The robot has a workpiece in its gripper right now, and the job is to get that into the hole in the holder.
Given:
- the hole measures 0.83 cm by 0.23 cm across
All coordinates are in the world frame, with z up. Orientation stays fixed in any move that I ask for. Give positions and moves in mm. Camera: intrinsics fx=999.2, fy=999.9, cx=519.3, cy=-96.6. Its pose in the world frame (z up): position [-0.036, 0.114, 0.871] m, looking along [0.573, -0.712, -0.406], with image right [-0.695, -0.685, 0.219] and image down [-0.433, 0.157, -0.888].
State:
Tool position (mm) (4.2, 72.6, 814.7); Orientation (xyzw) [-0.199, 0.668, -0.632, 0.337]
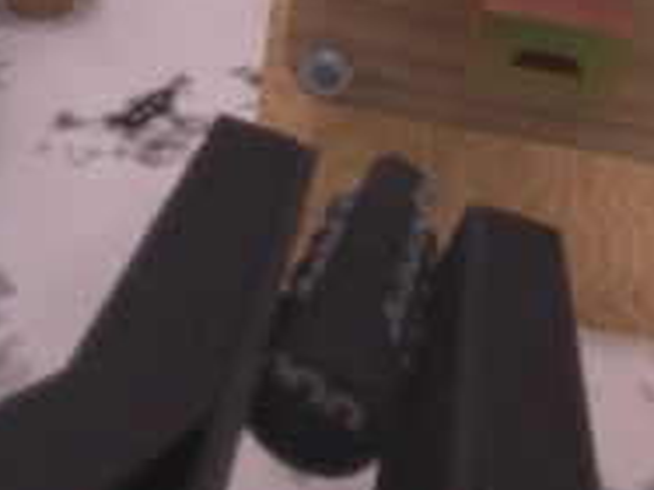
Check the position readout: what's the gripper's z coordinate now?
814.7 mm

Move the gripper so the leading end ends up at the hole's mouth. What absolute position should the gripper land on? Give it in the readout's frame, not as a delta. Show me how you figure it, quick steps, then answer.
Now at (4.2, 72.6, 814.7)
Move by (0.5, -17.5, 6.1)
x: 4.2 + 0.5 = 4.7
y: 72.6 - 17.5 = 55.1
z: 814.7 + 6.1 = 820.8
Answer: (4.7, 55.1, 820.8)

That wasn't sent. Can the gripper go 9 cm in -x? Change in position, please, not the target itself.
(-90.0, 0.0, 0.0)
